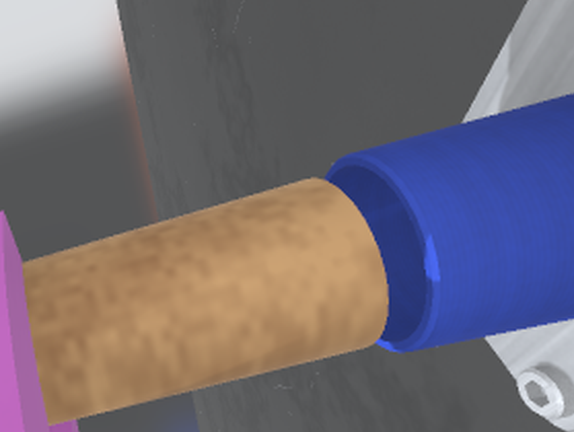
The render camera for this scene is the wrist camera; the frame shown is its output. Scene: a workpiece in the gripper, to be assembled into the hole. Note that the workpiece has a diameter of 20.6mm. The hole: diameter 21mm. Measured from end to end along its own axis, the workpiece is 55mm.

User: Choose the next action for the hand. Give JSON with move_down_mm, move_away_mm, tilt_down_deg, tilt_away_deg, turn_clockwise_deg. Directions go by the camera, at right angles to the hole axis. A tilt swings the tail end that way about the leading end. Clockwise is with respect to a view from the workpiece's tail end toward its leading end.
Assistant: {"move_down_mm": -0.1, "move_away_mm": 0.0, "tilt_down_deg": -2, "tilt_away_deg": 3, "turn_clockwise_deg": 0}
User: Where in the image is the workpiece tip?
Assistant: [329, 263]
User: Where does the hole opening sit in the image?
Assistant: [364, 254]
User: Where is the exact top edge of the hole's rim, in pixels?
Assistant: [339, 169]
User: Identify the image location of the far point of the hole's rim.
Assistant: [326, 263]
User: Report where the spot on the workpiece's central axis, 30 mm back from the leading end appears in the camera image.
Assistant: [81, 330]
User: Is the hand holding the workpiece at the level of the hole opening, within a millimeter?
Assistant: no
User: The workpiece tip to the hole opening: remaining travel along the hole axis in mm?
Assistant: 4 mm
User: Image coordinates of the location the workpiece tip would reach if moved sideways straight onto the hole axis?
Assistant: [328, 262]
